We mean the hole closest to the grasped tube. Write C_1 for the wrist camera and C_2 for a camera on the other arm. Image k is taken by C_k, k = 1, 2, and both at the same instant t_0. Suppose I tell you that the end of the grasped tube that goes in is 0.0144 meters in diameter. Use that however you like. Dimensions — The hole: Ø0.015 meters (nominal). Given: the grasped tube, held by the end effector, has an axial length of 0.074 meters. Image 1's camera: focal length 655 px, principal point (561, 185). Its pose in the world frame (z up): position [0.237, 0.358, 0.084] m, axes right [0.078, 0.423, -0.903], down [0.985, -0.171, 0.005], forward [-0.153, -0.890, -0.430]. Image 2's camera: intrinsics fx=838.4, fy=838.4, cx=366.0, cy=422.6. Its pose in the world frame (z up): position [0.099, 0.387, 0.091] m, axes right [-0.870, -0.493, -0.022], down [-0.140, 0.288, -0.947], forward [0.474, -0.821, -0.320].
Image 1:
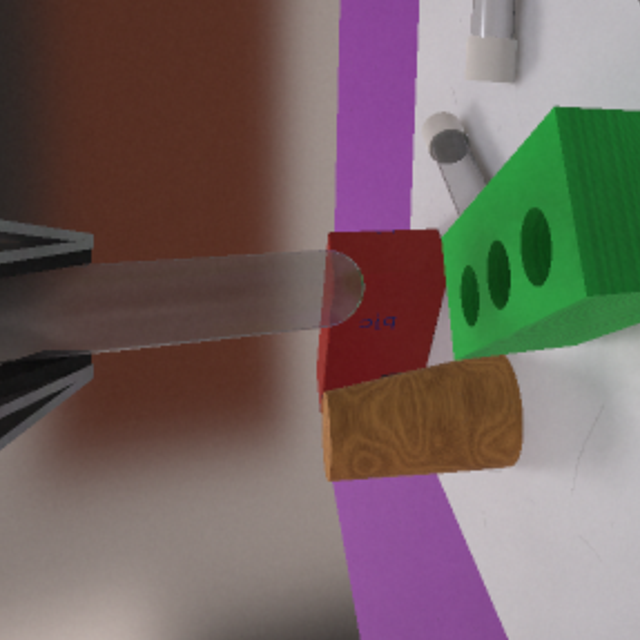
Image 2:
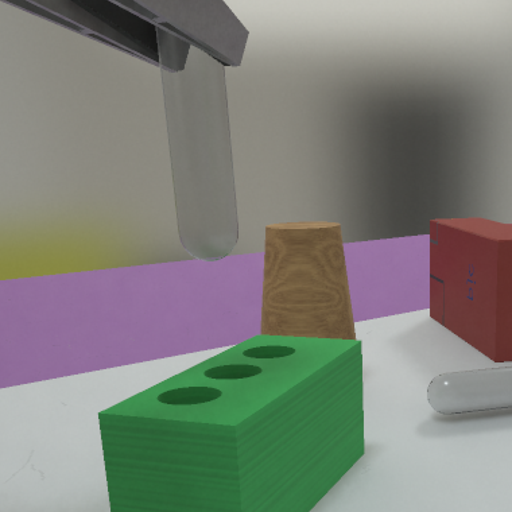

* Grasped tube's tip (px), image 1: (362, 285)
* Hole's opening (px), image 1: (498, 274)
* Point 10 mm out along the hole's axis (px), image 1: (453, 277)
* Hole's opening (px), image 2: (233, 371)
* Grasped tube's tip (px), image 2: (211, 260)
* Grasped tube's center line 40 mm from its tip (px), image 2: (194, 83)
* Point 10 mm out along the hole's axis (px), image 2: (230, 333)
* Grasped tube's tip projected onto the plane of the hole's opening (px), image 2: (220, 375)
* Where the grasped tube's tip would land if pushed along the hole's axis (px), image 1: (505, 275)

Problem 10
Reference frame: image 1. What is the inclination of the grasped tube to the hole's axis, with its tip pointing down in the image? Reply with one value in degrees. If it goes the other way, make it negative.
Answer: -1

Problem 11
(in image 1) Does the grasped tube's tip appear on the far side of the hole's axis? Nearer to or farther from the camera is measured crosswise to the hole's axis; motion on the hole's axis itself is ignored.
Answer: No

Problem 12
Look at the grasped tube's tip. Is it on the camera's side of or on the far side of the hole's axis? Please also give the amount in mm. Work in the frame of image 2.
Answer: Camera's side, 3 mm

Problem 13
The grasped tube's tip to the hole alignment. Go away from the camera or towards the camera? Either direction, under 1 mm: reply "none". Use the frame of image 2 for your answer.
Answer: Away
